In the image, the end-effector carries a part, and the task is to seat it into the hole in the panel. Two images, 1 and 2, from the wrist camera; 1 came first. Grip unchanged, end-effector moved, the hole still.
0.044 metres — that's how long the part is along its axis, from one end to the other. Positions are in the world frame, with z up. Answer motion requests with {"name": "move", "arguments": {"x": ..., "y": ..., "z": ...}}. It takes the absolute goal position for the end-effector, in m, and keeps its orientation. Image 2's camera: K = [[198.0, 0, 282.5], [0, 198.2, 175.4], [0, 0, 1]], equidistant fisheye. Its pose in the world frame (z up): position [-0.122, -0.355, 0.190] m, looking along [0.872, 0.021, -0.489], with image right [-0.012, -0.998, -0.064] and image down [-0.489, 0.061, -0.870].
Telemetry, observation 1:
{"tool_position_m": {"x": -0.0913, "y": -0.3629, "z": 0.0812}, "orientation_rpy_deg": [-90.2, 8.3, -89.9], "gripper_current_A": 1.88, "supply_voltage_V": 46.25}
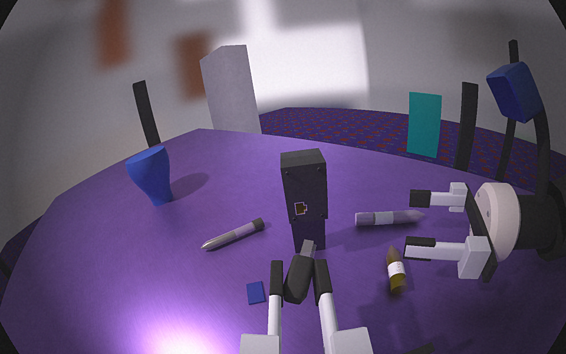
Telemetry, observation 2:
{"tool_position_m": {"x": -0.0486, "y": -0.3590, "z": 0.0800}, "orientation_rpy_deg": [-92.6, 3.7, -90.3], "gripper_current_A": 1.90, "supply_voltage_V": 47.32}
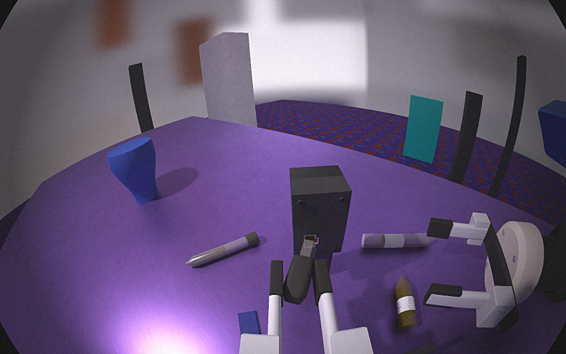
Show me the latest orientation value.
[-92.6, 3.7, -90.3]
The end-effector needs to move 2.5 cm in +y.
{"name": "move", "arguments": {"x": -0.0486, "y": -0.3340, "z": 0.0800}}
